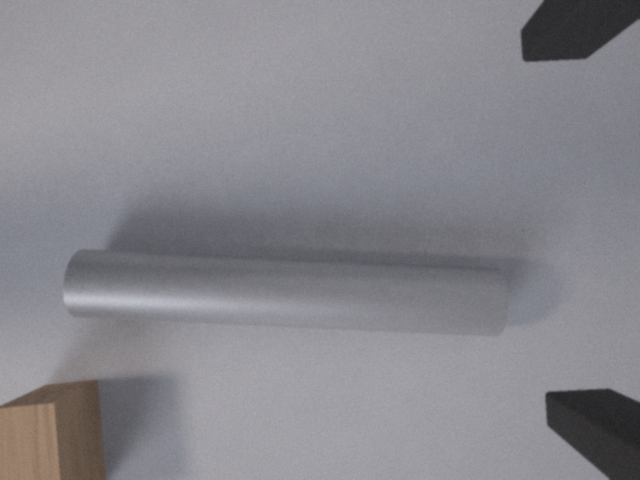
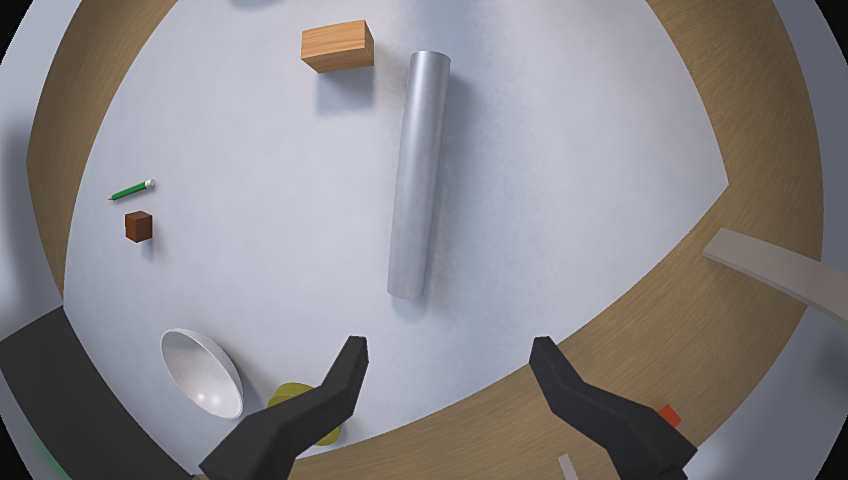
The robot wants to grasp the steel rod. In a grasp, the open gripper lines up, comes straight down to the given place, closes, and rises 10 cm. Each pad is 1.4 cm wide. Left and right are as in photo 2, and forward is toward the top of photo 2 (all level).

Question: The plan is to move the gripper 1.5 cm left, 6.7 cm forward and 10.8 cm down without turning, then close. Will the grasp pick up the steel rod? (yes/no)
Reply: no

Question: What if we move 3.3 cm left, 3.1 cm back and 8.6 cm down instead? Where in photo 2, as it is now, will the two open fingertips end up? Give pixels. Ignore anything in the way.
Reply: [350, 314] and [442, 318]

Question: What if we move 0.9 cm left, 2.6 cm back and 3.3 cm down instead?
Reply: [367, 353] and [489, 355]

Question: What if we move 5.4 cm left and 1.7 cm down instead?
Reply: [272, 320] and [404, 332]

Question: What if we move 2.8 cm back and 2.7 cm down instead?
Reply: [382, 364] and [507, 364]

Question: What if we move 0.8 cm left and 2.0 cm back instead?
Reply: [354, 384] and [505, 386]

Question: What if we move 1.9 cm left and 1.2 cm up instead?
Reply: [313, 363] and [491, 371]

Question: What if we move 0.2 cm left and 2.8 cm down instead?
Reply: [374, 317] and [510, 319]

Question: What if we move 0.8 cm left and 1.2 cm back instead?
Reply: [352, 372] and [508, 375]
